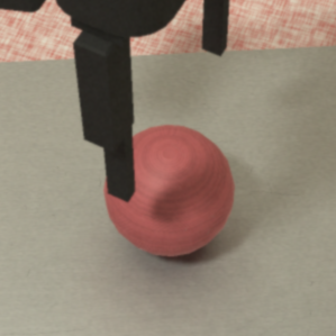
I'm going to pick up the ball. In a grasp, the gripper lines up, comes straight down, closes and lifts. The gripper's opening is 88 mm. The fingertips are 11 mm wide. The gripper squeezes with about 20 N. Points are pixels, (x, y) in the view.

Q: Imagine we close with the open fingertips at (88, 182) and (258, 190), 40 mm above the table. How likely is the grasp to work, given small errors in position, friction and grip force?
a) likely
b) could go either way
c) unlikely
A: a
